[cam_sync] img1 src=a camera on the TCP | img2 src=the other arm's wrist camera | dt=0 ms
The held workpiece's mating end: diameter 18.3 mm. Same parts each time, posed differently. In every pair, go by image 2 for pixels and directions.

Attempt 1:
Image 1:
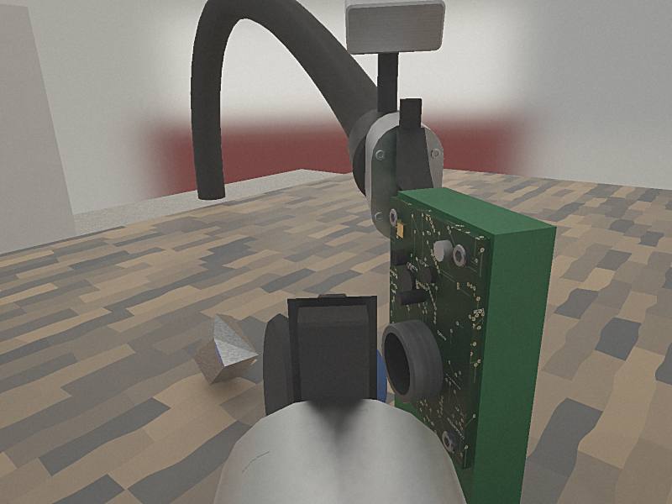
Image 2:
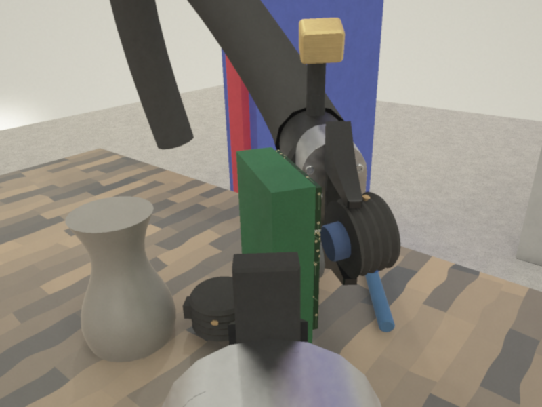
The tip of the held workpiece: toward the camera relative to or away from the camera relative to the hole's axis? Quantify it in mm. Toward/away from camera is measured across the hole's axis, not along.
4.2 mm away
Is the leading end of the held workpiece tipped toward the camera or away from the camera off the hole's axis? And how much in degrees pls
4° away

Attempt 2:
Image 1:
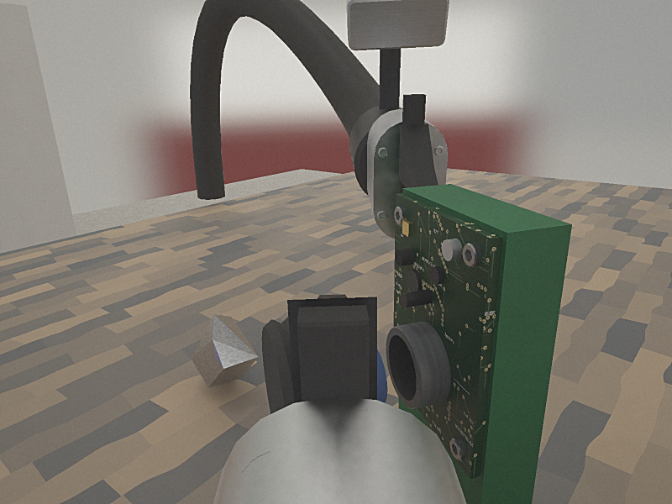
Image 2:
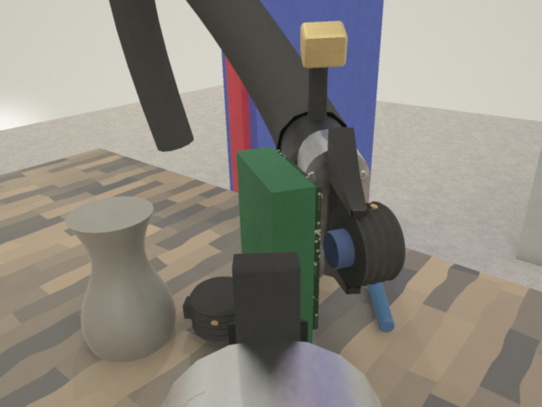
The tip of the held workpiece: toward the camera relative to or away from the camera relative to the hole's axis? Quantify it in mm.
0.0 mm
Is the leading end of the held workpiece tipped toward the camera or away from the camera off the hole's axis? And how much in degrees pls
0°

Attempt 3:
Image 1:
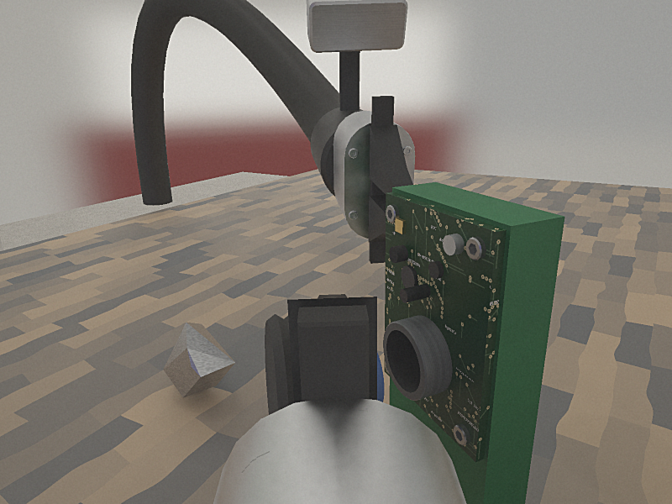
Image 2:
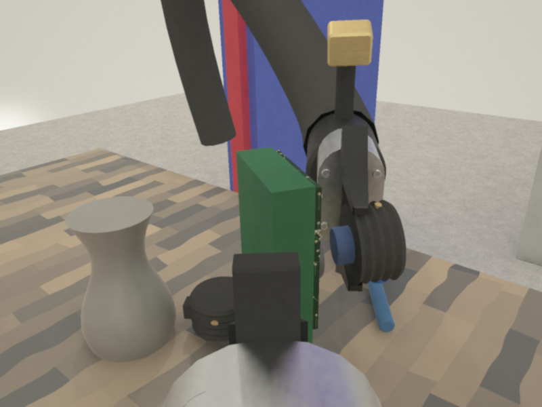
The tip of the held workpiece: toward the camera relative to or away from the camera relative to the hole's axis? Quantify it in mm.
2.6 mm away
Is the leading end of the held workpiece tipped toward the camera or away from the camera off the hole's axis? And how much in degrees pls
11° away
